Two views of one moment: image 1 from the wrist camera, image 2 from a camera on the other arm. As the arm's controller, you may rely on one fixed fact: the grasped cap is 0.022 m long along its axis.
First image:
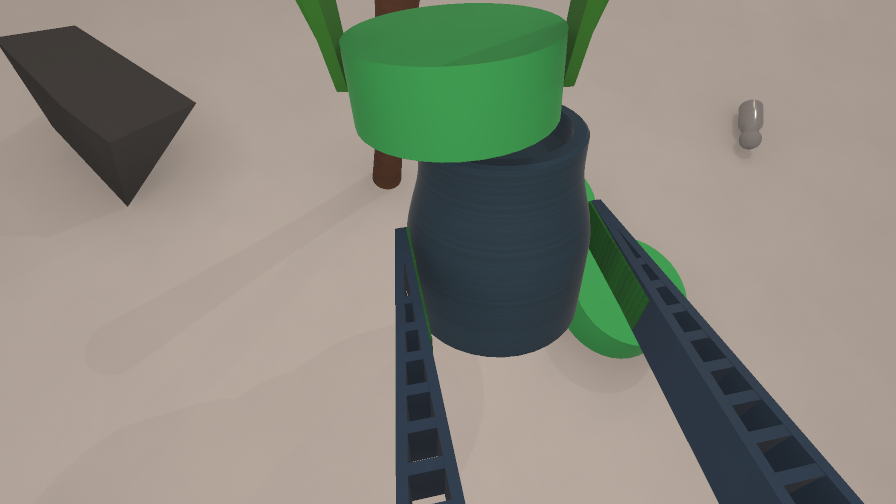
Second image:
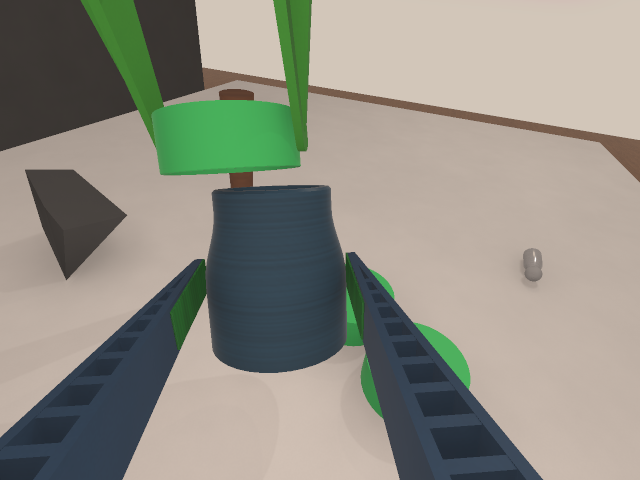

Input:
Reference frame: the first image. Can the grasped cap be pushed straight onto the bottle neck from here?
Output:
Not yet. Tilt the grasped cap's back end 2 degrees to the right, pivoting on its leading end. Shift the grasped cap 12.8 mm to the right and 9.7 mm away from the viewer. Then push it straight on.
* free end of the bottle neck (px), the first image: [502, 124]
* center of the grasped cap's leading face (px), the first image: [456, 114]
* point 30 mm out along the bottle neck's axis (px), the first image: [507, 14]
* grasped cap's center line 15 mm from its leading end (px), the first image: [454, 57]
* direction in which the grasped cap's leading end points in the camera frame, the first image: [0.06, 0.78, 0.63]
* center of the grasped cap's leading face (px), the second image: [233, 170]
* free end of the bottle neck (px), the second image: [272, 187]
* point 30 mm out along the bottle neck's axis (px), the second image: [268, 114]
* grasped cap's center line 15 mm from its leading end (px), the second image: [229, 132]
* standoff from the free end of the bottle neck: 7.6 mm
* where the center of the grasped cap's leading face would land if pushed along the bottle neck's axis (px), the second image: [235, 189]
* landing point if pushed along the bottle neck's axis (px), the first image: [457, 139]
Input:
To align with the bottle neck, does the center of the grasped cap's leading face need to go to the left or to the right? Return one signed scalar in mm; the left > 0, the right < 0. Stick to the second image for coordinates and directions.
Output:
-15.5
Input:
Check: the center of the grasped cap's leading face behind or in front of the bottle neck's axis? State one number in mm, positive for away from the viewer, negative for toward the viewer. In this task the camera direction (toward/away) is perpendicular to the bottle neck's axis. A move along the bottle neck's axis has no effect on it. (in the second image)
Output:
-4.0
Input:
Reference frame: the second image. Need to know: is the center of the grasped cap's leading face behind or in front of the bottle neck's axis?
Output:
in front
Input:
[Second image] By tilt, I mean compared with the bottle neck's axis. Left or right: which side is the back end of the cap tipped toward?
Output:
Left
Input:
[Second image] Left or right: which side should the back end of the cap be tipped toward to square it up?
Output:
Right
